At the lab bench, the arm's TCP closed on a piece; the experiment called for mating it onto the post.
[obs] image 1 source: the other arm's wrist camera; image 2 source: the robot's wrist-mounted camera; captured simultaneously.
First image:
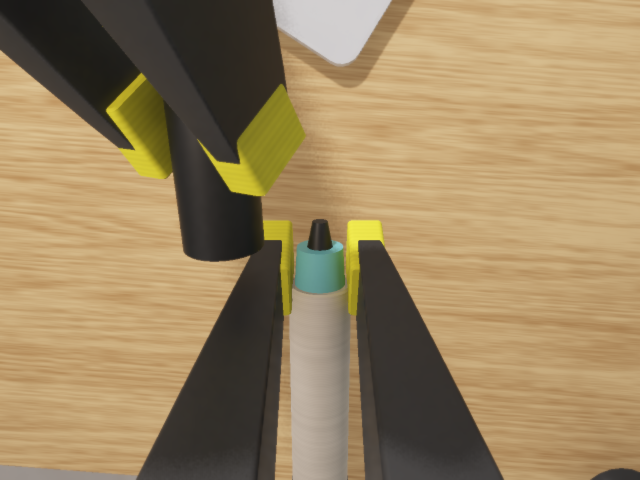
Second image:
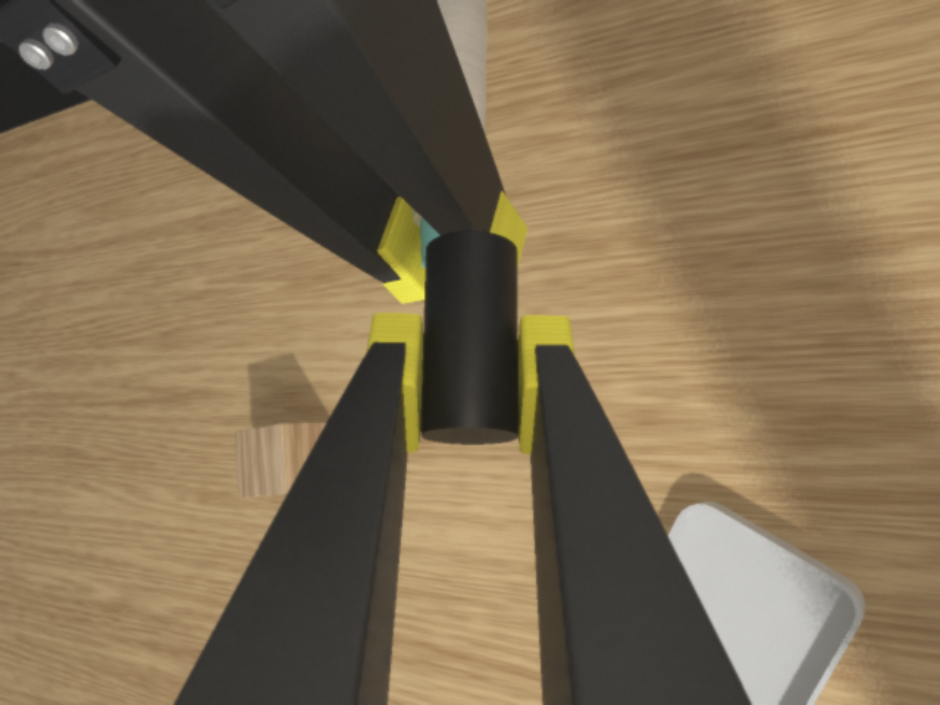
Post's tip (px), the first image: (320, 221)
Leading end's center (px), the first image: (224, 246)
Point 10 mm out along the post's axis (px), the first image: (320, 186)
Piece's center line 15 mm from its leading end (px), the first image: (218, 185)
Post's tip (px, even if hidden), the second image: (447, 293)
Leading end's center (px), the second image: (471, 249)
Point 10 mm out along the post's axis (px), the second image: (446, 332)
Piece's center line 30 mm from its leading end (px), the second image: (470, 389)
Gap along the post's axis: 1 mm
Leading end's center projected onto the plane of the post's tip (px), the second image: (471, 246)
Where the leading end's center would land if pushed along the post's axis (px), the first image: (224, 248)
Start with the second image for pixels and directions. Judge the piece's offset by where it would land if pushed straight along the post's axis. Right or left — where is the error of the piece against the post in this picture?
Right
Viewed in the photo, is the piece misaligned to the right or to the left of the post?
Right
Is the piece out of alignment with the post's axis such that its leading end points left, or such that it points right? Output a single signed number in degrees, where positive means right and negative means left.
0
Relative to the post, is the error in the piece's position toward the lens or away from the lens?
Toward the lens
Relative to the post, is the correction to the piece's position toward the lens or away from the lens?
Away from the lens
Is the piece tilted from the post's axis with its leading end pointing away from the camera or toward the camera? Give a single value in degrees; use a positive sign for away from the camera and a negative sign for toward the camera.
3
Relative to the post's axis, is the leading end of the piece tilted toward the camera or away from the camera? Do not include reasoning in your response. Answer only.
Away
